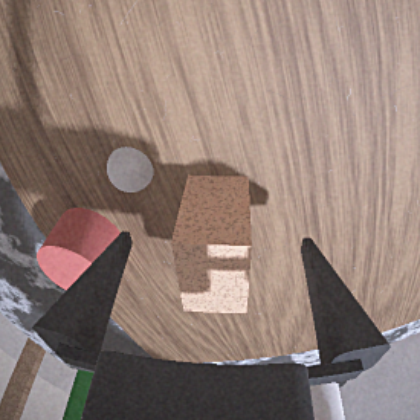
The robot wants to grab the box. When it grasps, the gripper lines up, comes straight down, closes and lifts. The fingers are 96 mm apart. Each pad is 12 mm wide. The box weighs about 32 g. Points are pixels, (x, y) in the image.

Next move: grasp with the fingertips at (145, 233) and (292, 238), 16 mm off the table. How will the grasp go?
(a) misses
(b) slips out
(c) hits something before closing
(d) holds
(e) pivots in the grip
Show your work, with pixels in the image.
Way in: clear.
The fingers overlap it by 42 mm from their tips.
Width at the pads: 36 mm
Once gripped, the pads press on it head-on.
Weight: about 32 g
Center of mass: (216, 245), 7 mm horizontally from the middle of where it's gripped
The pads can hold that.
Answer: d
